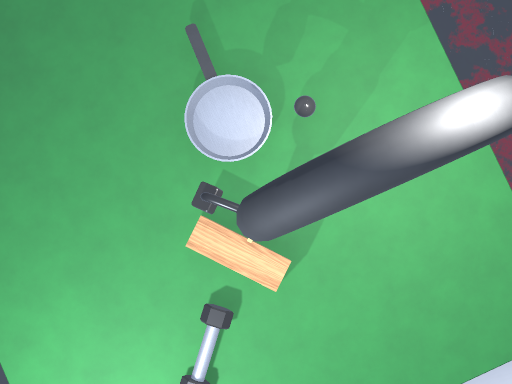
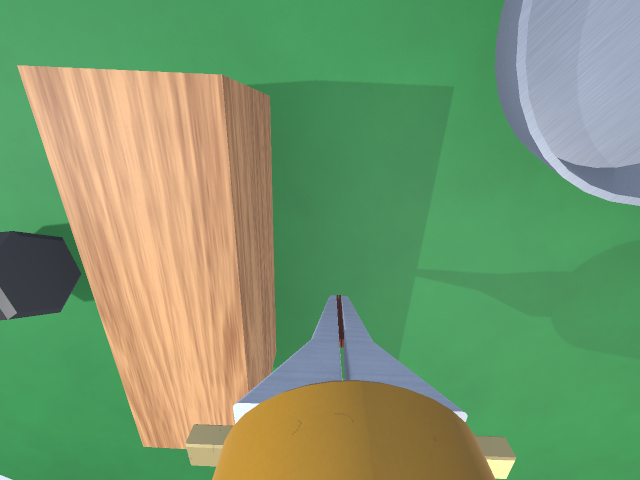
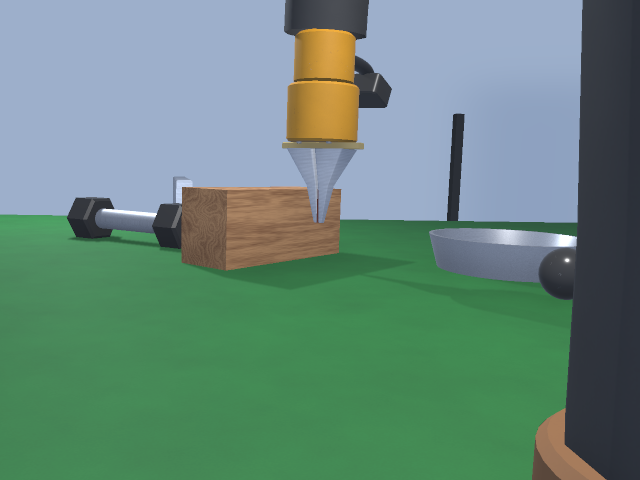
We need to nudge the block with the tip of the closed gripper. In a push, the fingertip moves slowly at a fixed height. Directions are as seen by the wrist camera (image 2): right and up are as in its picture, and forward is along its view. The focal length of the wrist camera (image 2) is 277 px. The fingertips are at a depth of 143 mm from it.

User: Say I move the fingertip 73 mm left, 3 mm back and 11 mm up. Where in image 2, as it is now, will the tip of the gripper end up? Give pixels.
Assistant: (195, 278)

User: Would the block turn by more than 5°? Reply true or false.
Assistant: false
